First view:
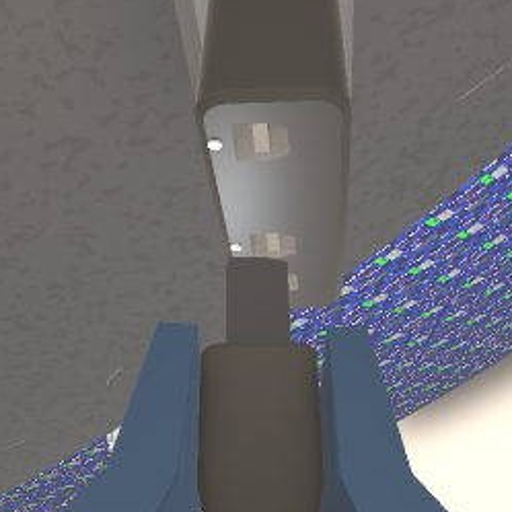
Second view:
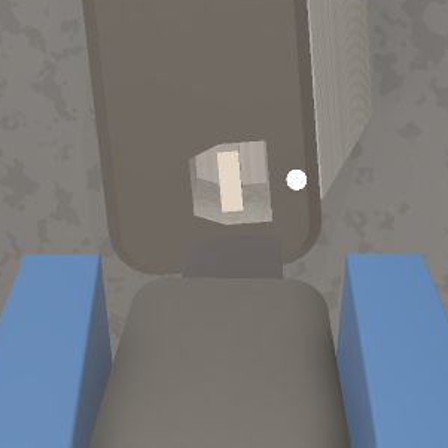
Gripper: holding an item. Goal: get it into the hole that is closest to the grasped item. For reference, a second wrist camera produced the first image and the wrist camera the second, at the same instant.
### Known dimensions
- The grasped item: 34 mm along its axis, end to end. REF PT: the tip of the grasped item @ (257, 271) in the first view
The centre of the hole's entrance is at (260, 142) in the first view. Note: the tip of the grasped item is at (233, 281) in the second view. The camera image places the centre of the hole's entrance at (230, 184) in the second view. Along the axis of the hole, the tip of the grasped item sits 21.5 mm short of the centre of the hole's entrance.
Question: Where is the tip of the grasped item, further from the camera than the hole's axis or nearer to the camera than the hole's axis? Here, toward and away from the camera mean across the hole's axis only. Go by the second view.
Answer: further
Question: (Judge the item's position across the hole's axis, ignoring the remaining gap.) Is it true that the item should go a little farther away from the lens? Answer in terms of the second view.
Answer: No
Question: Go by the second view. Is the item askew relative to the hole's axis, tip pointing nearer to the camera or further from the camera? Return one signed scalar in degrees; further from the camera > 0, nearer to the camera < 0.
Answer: 0
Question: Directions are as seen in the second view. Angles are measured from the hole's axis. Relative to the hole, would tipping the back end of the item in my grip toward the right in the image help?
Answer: Yes
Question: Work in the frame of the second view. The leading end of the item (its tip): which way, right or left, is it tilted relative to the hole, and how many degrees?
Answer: Right, 2°
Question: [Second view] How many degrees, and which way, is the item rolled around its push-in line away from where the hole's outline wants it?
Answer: 5° clockwise.
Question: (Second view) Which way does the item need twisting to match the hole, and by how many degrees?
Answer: Counterclockwise, 5°
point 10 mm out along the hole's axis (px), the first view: (259, 199)
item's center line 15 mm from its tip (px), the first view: (259, 384)
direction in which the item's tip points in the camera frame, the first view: [-0.01, -0.72, 0.69]
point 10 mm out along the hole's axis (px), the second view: (231, 220)
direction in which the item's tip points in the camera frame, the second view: [0.04, -0.19, 0.98]
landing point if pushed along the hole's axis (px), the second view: (230, 190)
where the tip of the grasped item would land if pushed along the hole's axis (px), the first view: (260, 139)
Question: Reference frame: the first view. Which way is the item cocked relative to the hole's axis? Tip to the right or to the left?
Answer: left
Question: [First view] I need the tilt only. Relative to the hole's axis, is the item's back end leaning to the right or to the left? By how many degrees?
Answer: right, 2°
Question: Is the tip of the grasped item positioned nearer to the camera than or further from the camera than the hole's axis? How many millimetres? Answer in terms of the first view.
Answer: nearer, 1 mm
